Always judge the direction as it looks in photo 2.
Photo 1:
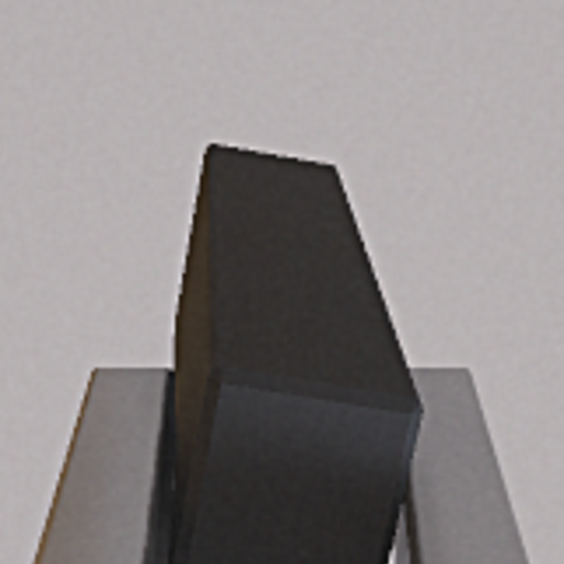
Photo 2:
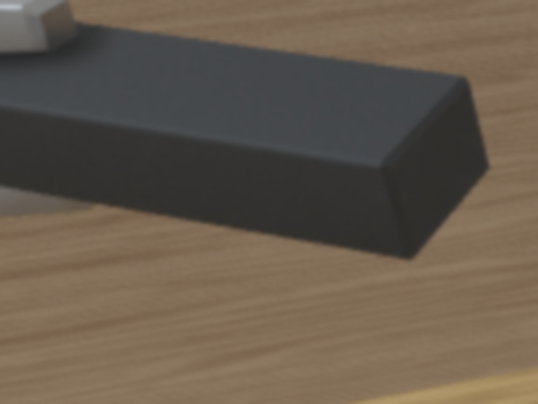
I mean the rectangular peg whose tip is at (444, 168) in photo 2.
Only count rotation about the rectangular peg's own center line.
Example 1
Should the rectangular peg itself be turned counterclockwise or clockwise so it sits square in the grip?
Clockwise
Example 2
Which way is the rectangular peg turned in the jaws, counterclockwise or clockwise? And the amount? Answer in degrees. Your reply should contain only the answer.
Counterclockwise, 10.7°
